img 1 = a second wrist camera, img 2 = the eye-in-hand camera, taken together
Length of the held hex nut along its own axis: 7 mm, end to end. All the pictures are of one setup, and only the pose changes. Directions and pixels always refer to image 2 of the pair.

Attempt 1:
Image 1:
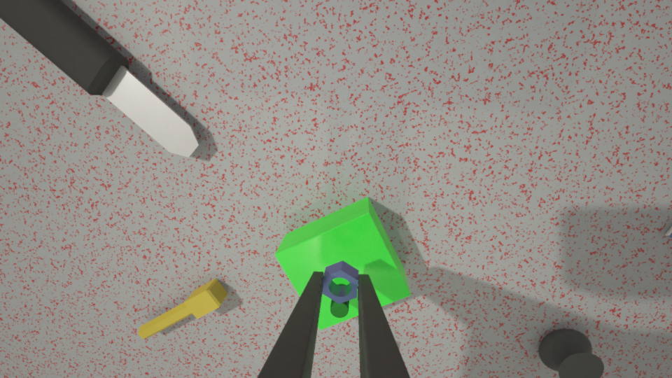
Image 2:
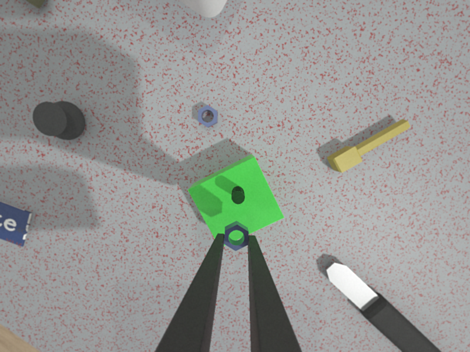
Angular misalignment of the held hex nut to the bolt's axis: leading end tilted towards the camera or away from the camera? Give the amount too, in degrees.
3° away
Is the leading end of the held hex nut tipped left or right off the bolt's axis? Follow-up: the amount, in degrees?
2° left
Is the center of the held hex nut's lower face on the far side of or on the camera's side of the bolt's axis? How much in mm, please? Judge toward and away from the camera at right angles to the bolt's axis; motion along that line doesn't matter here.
19 mm to the far side
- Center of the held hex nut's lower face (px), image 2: (235, 233)
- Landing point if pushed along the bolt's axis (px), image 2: (235, 229)
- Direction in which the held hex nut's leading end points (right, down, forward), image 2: [-0.04, -0.10, 0.99]

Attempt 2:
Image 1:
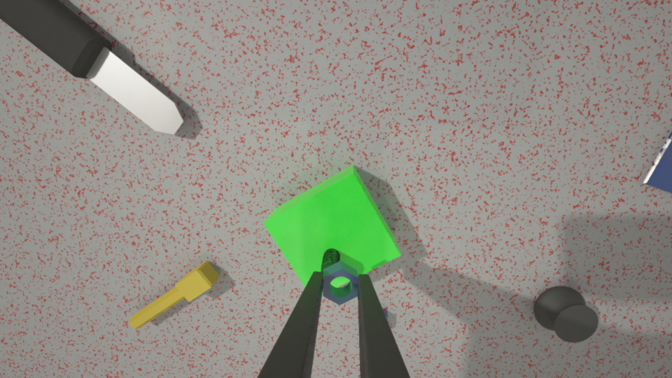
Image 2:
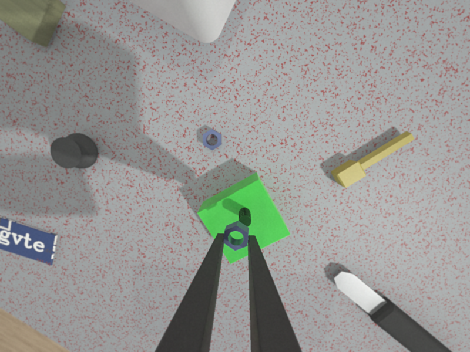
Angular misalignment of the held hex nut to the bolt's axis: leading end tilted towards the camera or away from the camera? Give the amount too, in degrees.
0°
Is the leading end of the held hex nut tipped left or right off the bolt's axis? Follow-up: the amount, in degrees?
6° right
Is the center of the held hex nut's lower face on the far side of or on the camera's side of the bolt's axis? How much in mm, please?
2 mm to the far side
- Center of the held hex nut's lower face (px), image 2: (237, 232)
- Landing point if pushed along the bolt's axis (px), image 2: (237, 224)
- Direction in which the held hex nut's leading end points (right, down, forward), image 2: [0.13, -0.21, 0.97]

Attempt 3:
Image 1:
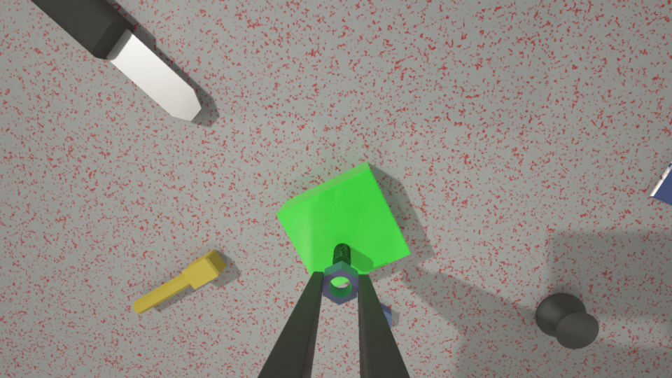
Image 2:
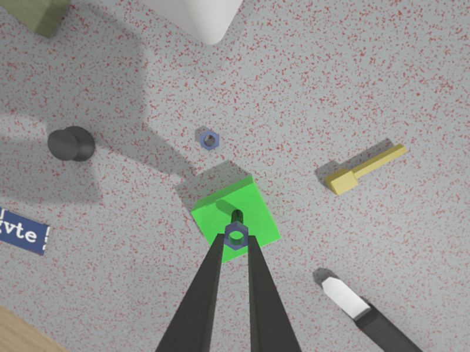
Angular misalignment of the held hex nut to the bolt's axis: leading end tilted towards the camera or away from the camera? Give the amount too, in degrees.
0°
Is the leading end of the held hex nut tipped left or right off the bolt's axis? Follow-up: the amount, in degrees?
0°
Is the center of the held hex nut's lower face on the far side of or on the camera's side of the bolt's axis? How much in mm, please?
0 mm
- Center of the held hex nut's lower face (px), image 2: (236, 232)
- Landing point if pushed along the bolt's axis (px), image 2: (236, 223)
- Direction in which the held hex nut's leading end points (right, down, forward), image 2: [0.03, -0.22, 0.98]
